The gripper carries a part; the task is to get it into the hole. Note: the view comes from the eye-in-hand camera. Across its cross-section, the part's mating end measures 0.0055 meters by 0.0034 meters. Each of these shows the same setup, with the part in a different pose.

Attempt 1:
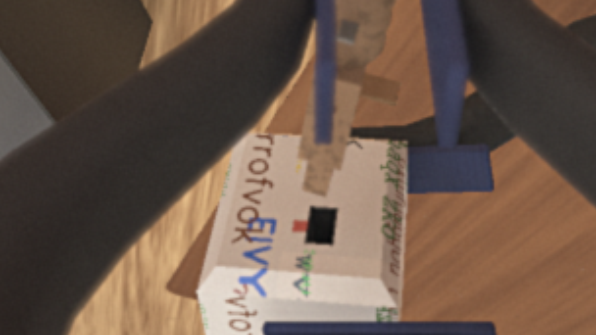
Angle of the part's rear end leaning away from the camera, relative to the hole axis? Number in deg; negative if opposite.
-6
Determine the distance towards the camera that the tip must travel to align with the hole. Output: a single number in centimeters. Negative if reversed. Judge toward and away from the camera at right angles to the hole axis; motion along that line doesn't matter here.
0.0
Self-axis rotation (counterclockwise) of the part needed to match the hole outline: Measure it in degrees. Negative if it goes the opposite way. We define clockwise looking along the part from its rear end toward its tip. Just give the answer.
6
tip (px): (317, 180)
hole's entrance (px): (321, 225)

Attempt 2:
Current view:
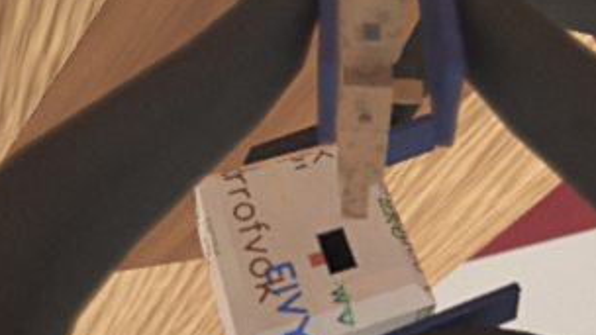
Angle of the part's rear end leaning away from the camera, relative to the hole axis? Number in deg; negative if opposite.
6
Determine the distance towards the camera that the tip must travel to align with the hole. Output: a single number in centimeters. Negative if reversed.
0.1
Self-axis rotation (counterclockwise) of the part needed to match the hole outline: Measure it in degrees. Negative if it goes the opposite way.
19
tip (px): (353, 204)
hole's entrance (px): (336, 250)

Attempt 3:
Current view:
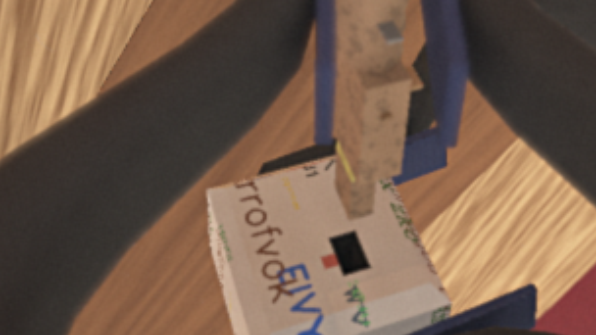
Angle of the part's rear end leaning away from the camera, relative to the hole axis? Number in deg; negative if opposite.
0
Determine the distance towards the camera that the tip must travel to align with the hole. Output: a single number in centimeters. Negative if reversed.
0.0
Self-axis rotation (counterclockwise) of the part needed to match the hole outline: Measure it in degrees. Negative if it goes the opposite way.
0
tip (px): (353, 204)
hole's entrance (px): (349, 252)

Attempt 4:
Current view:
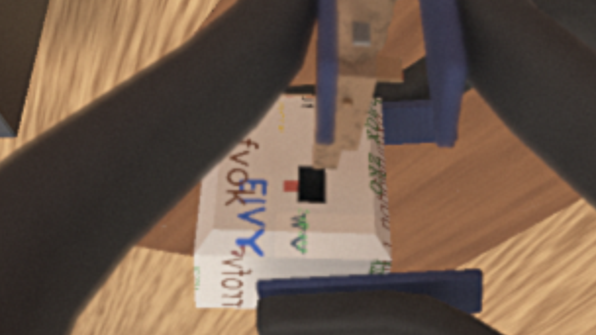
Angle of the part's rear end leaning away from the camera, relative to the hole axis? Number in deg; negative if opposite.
-6
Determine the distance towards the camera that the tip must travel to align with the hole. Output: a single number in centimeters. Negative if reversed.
0.0
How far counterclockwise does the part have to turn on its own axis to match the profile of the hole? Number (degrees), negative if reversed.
1
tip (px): (324, 154)
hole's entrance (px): (311, 184)

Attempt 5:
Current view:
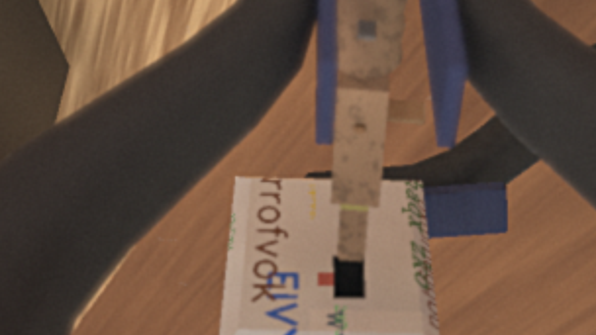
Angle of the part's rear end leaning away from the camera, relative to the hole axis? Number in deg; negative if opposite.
5
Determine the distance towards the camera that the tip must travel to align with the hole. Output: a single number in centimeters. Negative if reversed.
0.0
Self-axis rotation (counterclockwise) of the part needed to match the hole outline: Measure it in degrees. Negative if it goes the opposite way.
4
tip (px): (351, 246)
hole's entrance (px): (348, 276)

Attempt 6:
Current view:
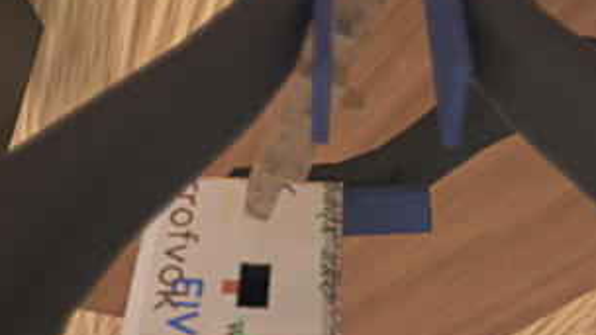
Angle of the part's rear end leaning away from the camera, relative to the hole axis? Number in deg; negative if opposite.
1
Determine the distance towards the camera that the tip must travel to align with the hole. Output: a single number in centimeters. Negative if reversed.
0.7
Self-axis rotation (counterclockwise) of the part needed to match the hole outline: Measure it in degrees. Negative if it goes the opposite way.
2
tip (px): (256, 204)
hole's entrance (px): (254, 285)

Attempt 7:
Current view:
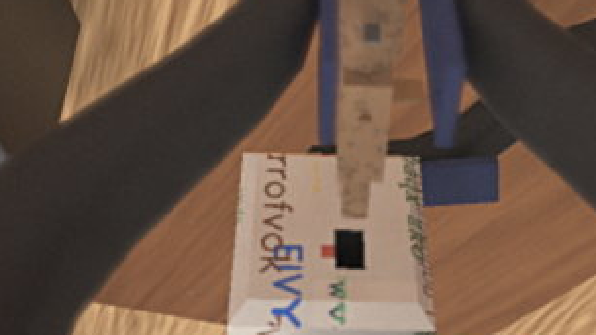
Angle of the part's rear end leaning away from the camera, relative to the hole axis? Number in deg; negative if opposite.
0
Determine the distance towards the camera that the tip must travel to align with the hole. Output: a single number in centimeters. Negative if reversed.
0.0
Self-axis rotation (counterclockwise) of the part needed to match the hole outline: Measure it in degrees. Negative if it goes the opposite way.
0
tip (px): (353, 204)
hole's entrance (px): (349, 249)

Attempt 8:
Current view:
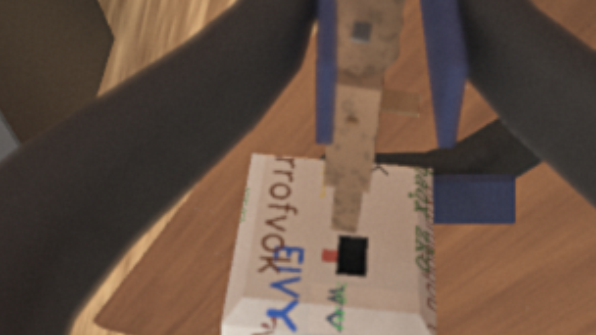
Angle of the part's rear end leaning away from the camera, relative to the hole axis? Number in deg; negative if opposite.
0
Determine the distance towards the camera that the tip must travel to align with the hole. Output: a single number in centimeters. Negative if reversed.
0.0
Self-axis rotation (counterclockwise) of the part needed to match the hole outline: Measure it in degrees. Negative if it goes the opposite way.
4
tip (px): (346, 218)
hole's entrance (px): (352, 255)
